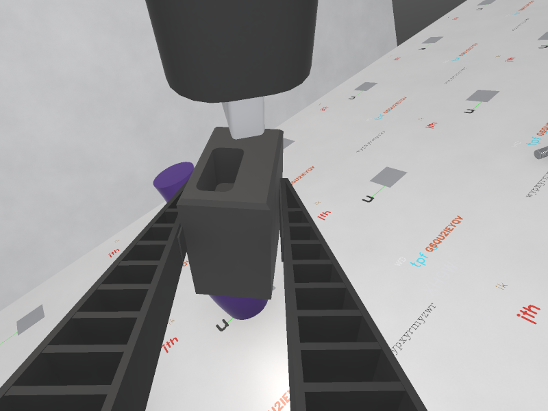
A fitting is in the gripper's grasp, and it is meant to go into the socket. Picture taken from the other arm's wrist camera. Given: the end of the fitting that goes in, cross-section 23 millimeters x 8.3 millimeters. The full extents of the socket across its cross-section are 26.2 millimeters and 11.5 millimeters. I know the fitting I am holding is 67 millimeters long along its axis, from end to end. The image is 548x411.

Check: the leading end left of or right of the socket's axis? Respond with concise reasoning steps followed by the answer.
Leading end at (239, 109), socket at (221, 167)
Gap along the axis ≈ 25.0 mm
Pushed straight in, it lands at (244, 187)
Its miss has a component of 20.7 px right
Scale that way ≈ 3.17 px/mm
Offset = 20.7 / 3.17 = 6.5 mm
Answer: right

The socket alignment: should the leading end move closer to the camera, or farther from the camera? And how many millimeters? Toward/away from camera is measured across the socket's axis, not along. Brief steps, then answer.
Leading end at (239, 109), socket at (221, 167)
Gap along the axis ≈ 25.0 mm
Pushed straight in, it lands at (244, 187)
Its miss has a component of 21.1 px closer to the camera
Scale that way ≈ 1.76 px/mm
Offset = 21.1 / 1.76 = 12.0 mm
Answer: farther, 12.0 mm

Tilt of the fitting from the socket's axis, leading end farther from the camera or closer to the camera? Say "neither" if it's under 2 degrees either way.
farther

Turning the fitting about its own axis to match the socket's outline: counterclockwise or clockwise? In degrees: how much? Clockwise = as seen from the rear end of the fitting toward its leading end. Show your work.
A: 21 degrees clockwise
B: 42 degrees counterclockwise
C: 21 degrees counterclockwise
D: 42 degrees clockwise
Across its leading end, its midline runs from (224, 111) to (254, 106)
Matched to the socket, that would run from (224, 108) to (254, 110)
So it's rolled about 21° counterclockwise
Answer: A

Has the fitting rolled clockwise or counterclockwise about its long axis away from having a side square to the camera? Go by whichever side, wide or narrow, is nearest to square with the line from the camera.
counterclockwise

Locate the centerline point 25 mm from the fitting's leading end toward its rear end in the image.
(230, 10)

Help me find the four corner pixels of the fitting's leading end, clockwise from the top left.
(217, 87), (244, 82), (264, 134), (232, 140)

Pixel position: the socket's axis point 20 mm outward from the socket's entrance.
(215, 110)

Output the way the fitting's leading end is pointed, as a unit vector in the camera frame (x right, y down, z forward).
[-0.01, 0.60, 0.80]

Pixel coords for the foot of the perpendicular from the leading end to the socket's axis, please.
(213, 93)
